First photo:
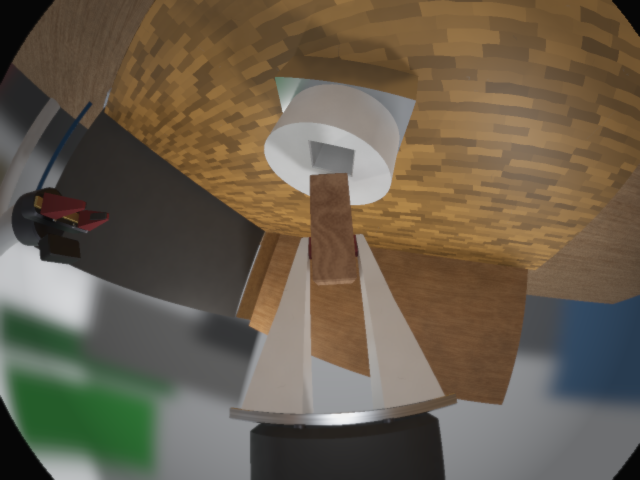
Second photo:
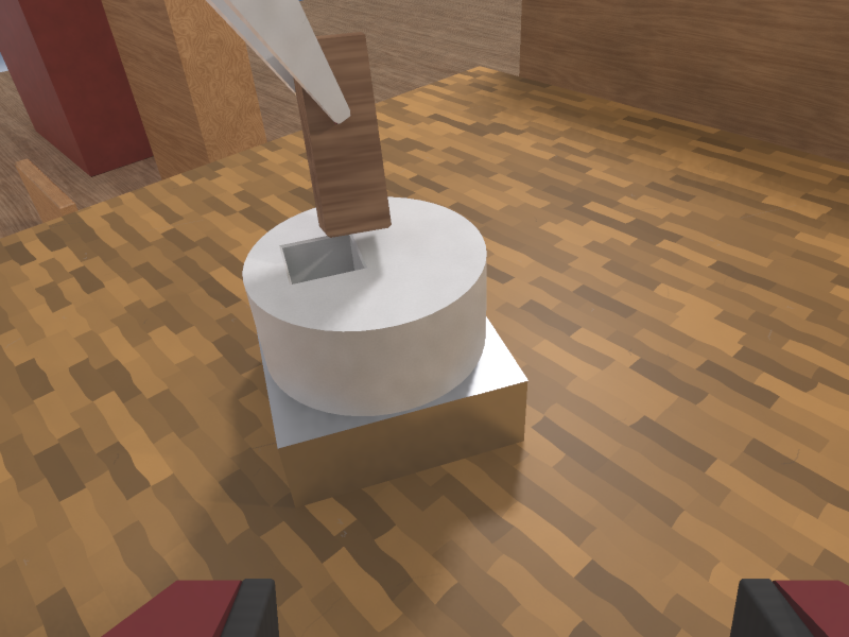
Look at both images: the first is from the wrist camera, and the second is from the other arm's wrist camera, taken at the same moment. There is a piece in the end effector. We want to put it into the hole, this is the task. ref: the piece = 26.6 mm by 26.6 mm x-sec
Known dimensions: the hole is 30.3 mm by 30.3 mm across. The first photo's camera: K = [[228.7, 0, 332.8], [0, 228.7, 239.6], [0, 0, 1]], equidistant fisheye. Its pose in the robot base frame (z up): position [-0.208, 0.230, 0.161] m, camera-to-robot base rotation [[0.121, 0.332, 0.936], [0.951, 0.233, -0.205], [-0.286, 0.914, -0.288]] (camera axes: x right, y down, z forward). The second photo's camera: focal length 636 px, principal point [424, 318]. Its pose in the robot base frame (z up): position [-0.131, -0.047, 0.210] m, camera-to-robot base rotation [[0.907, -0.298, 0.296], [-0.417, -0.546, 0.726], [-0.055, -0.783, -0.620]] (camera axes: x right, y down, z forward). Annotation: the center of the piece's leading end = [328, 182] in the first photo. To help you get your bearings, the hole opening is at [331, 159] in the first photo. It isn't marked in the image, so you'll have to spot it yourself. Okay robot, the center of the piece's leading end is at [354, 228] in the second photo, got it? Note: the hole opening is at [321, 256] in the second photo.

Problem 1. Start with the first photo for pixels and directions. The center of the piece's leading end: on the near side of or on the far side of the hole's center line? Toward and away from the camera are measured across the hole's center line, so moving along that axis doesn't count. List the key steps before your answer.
The first photo: leading end at [328, 182], hole at [331, 159]
The second photo: leading end at [354, 228], hole at [321, 256]
Let g be the gap along the axis, d the offset away from the first photo's camera, and s the offset to the right in the first photo
s ≈ 3.9 mm
In the first photo it looks 16.7 mm out along the axis: 0.81 g + 0.58 d - 0.01 s = 16.7
In the second photo it looks 15.6 mm across the axis (right is positive): 0.99 d + 0.13 s = 15.6
Solving: g = 9.7 mm, d = 15.2 mm
Answer: far side
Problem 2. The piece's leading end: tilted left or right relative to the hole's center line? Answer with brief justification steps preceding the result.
Leading end at [328, 182]
50 mm back along its center line: [332, 247]
If it were straight, that would be at [307, 243]
The difference has a component of 25.4 px right
At about 1.48 px/mm, that's 25.4 / 1.48 = 17.2 mm
Its tail end leans asin(17.2 / 50) = 20° that way, so its leading end points left
Answer: left
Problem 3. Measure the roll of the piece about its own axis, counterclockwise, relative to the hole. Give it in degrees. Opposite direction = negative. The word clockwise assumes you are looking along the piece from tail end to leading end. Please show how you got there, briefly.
Across its leading end, its midline runs from [312, 183] to [344, 181]
Matched to the hole, that would run from [312, 183] to [344, 181]
So it's rolled about 0°
Answer: 0
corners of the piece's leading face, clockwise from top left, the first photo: [311, 174], [345, 172], [344, 188], [314, 190]
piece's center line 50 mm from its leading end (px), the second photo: [335, 104]
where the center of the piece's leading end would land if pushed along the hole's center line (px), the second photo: [357, 248]
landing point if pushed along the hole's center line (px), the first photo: [332, 171]
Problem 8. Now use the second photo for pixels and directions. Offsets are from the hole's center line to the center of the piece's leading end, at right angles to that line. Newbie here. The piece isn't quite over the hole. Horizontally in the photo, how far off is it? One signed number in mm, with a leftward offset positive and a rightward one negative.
-15.5 mm
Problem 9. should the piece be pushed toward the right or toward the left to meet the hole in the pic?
toward the left
